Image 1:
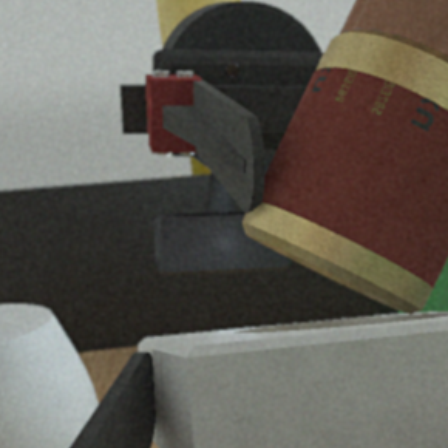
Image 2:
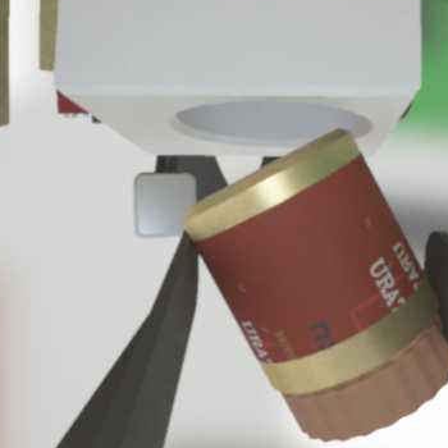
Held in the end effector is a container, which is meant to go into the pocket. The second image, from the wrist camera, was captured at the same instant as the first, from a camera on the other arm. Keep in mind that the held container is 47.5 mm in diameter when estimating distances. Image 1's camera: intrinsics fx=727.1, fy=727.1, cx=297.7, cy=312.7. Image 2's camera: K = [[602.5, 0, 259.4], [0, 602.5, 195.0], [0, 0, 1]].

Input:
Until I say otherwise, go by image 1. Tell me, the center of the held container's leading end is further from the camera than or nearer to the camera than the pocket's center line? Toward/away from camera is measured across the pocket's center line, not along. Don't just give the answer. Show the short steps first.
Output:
Image 1: leading end at (327,274), pocket at (346,322)
Image 2: leading end at (261,169), pocket at (270,128)
Let g be the gap along the axis, d the offset away from image 1's camera, and s the offset to the right in image 1
s ≈ -3.3 mm
In image 1 it looks 11.8 mm out along the axis: 1.0 g + 0.03 d = 11.8
In image 2 it looks -1.9 mm across the axis (right is positive): 0.31 d + 0.95 s = -1.9
Solving: g = 11.7 mm, d = 4.0 mm
Final answer: Further
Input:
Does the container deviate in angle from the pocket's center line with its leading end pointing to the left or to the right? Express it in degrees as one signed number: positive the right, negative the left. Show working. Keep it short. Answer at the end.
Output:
Leading end at (327,274)
50 mm back along its center line: (421,84)
If it were straight, that would be at (309,65)
The difference has a component of 109.4 px to the right
At about 4.23 px/mm, that's 109.4 / 4.23 = 25.9 mm
Its back end leans asin(25.9 / 50) = 31° that way, so its leading end points to the left
Final answer: -31
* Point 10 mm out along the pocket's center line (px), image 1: (342,279)
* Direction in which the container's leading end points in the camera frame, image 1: [-0.44, 0.90, 0.04]
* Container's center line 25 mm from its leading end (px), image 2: (308,256)
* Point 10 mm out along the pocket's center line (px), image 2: (269,165)
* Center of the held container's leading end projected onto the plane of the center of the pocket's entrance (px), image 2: (262,123)
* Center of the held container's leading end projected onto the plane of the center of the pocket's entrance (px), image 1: (332,323)
